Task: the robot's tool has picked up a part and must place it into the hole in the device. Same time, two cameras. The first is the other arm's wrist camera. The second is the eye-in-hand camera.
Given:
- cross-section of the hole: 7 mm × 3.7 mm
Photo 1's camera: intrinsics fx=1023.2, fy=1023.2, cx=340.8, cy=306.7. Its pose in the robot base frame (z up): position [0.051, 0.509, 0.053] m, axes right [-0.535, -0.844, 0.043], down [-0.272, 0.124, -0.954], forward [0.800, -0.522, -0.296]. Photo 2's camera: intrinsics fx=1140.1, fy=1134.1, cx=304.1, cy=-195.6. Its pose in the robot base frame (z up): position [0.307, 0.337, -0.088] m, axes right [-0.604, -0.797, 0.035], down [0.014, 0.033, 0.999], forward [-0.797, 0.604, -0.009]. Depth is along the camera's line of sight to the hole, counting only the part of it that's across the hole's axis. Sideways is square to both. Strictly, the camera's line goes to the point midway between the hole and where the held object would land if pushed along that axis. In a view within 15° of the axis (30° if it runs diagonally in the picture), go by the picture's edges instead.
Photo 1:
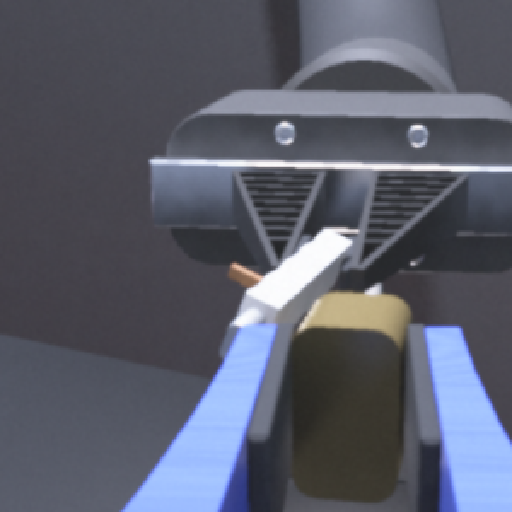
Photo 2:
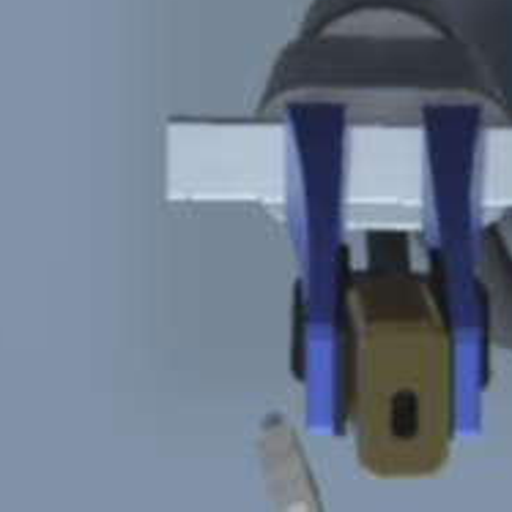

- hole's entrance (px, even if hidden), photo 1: (362, 361)
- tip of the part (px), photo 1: (234, 343)
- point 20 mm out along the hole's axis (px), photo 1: (380, 318)
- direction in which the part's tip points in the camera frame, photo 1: [-0.27, 0.29, -0.92]
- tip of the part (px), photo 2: (276, 433)
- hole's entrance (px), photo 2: (404, 414)
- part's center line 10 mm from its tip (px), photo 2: (288, 473)
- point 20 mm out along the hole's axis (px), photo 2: (430, 495)
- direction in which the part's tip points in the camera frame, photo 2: [-0.19, 0.00, 0.98]
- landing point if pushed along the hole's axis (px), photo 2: (275, 422)
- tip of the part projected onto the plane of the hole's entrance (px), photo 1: (229, 350)
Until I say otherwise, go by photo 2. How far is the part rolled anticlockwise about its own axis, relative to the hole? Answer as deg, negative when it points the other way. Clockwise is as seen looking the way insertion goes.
+22.2
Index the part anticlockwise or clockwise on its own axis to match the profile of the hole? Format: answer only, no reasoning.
clockwise
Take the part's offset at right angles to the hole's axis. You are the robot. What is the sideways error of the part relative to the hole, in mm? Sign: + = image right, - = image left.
-19.1 mm
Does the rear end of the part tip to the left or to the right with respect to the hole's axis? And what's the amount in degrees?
6.0° right
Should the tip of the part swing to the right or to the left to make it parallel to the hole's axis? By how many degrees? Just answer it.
6.0° right
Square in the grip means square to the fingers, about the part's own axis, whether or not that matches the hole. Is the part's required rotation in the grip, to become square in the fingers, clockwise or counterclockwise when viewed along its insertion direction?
Clockwise
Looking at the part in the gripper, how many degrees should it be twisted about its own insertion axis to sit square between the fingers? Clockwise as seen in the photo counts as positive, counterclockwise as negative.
22.1°
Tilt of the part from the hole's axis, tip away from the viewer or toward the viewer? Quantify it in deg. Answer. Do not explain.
1.3° toward
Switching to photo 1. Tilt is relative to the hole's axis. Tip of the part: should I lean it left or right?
Right.
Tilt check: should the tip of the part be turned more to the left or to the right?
right
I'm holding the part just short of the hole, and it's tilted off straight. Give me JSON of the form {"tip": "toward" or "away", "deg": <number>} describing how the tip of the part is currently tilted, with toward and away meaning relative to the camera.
{"tip": "away", "deg": 3.1}
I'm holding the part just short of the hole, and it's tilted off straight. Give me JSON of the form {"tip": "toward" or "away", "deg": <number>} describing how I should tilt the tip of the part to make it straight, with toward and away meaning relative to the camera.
{"tip": "toward", "deg": 3.1}
